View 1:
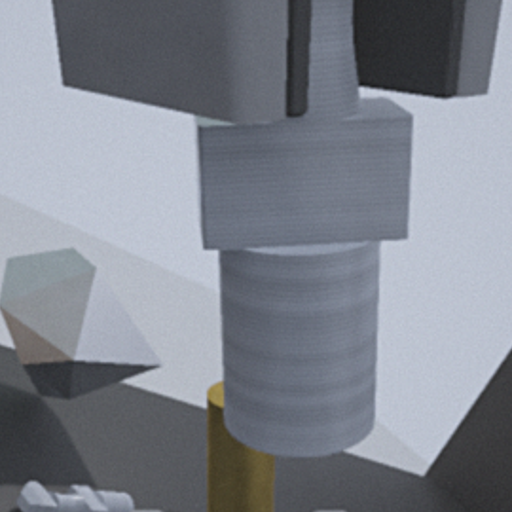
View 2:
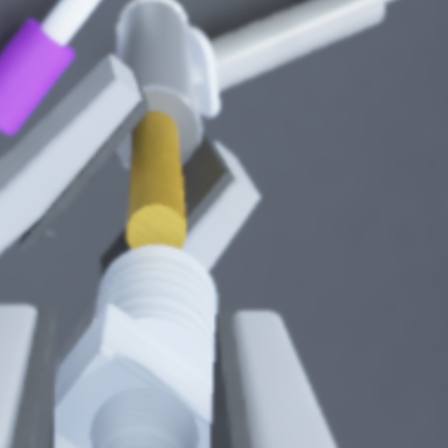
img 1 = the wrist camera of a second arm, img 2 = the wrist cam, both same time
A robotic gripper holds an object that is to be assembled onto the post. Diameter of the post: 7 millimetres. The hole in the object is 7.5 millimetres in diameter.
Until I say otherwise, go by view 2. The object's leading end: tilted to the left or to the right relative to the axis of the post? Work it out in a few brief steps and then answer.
Leading end at (157, 299)
20 mm back along its center line: (148, 390)
If it were straight, that would be at (158, 390)
The difference has a component of 10.0 px to the left
At about 9.98 px/mm, that's 10.0 / 9.98 = 1.0 mm
Its tail end leans asin(1.0 / 20) = 3° that way, so its leading end points to the right
Answer: right

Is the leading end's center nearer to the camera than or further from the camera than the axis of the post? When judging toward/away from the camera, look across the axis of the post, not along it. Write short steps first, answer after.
View 2: leading end at (157, 299), post at (156, 233)
View 1: leading end at (299, 419), post at (241, 393)
Let g be the gap along the axis, d the offset away from view 2's camera, and s the offset to the right in view 2
s ≈ -0.1 mm
In view 2 it looks 7.6 mm out along the axis: 0.39 g + 0.92 d = 7.6
In view 1 it looks -2.3 mm out along the axis: 0.9 g - 0.33 d + 0.3 s = -2.3
Solving: g = 0.4 mm, d = 8.1 mm
Answer: further

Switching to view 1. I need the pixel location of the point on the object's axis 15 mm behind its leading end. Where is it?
(298, 265)

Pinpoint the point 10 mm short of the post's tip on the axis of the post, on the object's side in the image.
(242, 298)

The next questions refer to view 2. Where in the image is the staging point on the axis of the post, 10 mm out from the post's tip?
(157, 269)

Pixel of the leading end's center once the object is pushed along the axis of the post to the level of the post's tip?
(157, 297)

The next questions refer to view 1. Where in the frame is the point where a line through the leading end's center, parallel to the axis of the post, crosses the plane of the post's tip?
(299, 423)
